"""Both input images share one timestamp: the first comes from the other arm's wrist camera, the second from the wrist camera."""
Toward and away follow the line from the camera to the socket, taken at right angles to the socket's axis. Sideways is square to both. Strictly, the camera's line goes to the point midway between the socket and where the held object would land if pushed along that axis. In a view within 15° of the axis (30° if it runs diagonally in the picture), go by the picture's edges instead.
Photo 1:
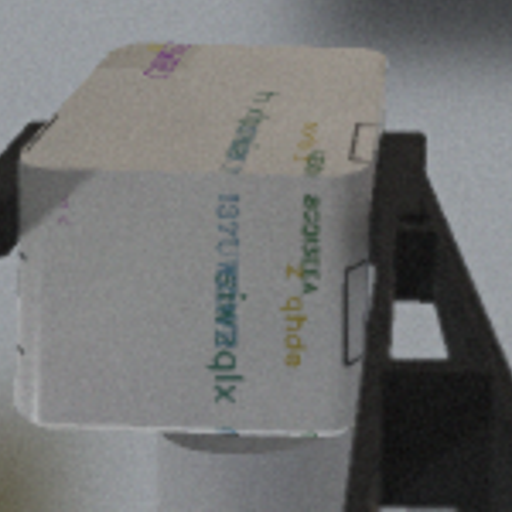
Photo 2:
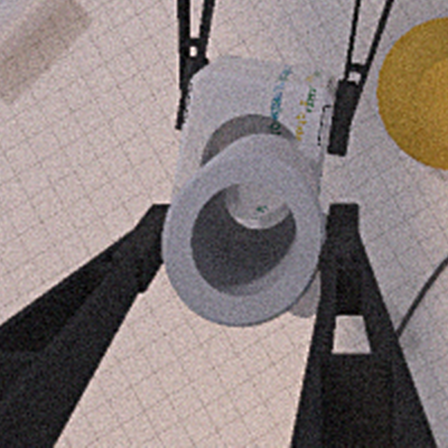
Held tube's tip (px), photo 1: (264, 406)
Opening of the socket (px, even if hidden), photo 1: (231, 321)
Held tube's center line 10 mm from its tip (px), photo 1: (265, 480)
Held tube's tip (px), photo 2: (260, 190)
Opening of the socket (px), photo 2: (252, 166)
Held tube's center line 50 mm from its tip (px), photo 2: (251, 218)
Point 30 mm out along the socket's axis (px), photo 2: (235, 200)
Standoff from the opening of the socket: 1.38 cm
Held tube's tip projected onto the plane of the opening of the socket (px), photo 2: (266, 175)
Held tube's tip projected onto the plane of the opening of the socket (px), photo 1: (265, 315)
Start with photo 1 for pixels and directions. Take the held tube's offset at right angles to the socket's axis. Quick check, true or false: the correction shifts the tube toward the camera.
True
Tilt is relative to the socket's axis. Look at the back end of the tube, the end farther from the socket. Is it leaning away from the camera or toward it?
Toward it
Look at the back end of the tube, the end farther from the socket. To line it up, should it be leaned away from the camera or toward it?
Away
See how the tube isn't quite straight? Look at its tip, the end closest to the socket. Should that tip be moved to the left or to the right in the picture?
Right
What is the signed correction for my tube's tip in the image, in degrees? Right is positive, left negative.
2°
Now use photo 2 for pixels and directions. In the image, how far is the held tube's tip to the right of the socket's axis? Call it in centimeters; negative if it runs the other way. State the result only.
+0.52
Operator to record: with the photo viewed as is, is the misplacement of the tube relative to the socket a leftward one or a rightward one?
Rightward
